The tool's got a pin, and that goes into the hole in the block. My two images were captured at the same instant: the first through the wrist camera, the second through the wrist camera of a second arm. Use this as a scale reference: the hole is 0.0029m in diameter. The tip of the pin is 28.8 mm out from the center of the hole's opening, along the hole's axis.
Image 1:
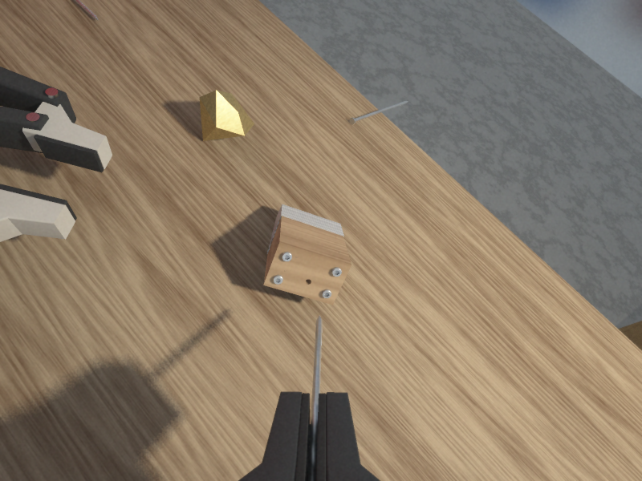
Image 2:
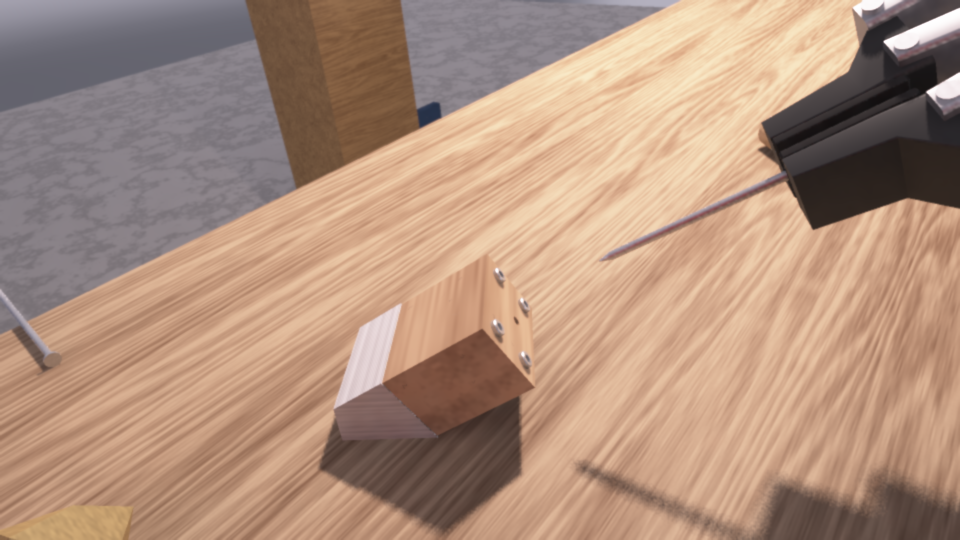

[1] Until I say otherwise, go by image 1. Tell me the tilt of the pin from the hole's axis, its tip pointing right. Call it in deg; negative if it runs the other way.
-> 5
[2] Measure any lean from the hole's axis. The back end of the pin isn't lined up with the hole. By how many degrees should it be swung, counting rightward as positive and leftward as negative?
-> +5°
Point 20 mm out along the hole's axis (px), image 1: (309, 306)
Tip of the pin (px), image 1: (319, 315)
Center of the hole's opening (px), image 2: (516, 321)
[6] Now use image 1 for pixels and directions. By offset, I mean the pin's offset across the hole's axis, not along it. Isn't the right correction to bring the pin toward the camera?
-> No
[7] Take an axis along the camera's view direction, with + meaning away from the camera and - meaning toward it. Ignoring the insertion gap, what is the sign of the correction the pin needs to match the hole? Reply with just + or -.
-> +
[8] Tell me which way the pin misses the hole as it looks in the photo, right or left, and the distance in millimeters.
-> Right, 3.6 millimeters
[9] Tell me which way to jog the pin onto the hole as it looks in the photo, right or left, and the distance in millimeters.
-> Left, 3.6 millimeters
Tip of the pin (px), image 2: (599, 261)
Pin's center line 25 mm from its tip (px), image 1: (317, 358)
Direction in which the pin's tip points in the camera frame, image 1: [0.02, -0.42, 0.91]
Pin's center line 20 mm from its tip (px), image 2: (668, 229)
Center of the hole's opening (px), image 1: (308, 281)
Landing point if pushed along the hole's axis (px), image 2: (511, 309)
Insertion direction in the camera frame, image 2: [-0.81, 0.47, 0.35]
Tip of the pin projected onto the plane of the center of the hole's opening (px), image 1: (315, 279)
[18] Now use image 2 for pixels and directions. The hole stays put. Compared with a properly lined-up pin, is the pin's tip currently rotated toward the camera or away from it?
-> The tip is rotated 3° away from the camera.
